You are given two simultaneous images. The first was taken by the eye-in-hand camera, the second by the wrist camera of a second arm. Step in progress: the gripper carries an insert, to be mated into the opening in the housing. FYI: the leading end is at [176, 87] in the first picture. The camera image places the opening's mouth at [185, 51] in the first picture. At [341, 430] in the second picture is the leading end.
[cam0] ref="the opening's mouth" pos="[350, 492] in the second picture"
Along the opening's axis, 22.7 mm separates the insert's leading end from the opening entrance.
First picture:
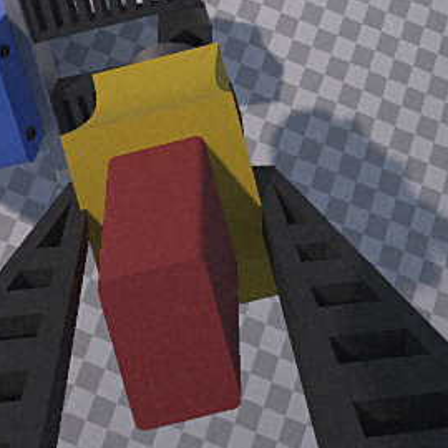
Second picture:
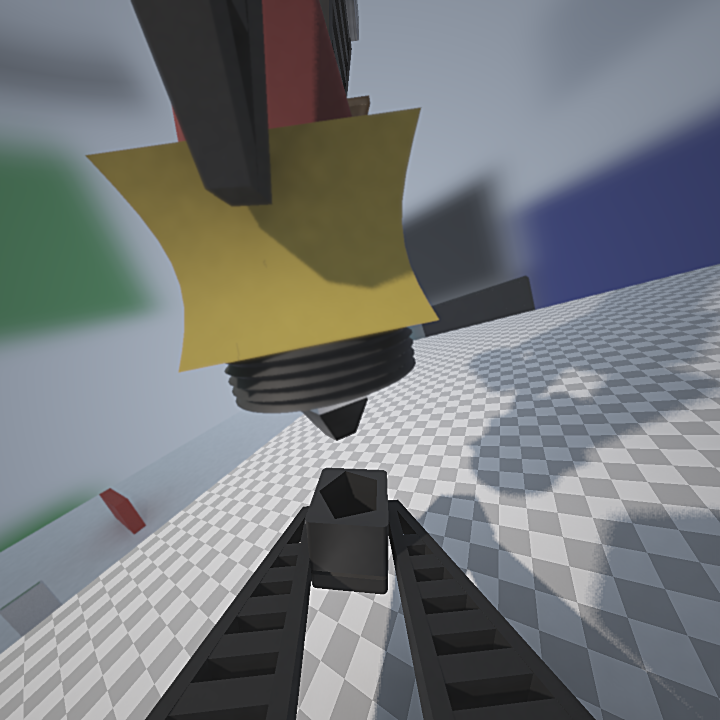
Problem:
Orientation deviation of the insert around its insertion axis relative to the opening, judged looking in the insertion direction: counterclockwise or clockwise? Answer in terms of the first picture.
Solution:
counterclockwise
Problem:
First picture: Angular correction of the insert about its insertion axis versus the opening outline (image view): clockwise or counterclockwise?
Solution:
clockwise
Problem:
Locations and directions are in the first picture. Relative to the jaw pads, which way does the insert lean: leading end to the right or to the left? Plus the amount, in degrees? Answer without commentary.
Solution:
3 degrees right
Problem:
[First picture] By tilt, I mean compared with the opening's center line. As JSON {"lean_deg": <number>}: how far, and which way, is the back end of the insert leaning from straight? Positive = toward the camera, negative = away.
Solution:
{"lean_deg": 9}
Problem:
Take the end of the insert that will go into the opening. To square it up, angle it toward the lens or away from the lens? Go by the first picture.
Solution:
Toward the lens
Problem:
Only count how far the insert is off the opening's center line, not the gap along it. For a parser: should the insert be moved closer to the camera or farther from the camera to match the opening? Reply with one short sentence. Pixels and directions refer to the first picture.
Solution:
It should be moved farther from the camera.
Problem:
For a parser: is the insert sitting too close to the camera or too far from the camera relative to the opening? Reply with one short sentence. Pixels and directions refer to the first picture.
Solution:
It is too close to the camera.
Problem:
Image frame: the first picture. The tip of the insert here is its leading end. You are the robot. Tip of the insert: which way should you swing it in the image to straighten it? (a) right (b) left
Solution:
b
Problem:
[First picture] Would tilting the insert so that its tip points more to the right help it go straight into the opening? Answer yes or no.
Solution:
no
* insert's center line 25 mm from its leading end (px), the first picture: [175, 133]
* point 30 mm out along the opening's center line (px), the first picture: [193, 103]
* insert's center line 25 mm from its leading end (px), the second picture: [318, 330]
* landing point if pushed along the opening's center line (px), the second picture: [345, 506]
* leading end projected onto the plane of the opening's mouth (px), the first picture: [173, 50]
